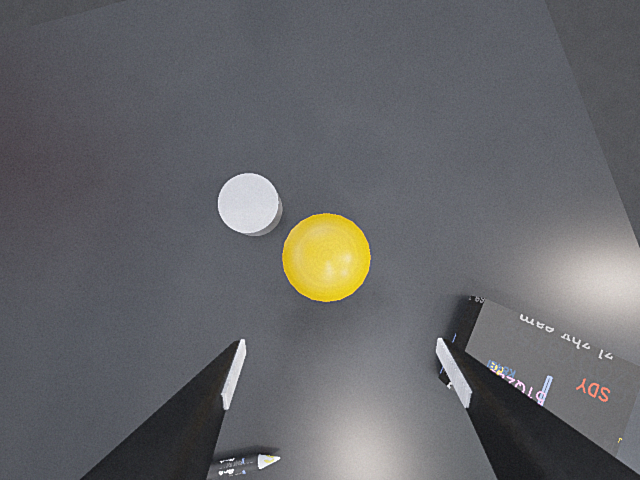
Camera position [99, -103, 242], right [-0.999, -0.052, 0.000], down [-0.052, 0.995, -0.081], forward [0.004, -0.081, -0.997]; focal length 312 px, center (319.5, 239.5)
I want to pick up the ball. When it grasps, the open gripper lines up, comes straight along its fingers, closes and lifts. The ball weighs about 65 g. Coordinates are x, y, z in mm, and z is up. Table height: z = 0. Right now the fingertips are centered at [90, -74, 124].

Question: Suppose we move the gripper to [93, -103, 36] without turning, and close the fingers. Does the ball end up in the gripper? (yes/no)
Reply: yes

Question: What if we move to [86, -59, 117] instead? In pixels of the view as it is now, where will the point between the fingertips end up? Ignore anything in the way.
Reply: [347, 382]

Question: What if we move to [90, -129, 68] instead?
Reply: [338, 219]

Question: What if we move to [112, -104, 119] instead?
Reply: [287, 260]

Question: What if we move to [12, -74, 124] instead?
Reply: [549, 356]

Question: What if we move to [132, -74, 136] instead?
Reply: [216, 347]

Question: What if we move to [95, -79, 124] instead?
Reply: [327, 330]

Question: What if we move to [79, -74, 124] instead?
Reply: [369, 346]

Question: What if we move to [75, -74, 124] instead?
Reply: [380, 347]
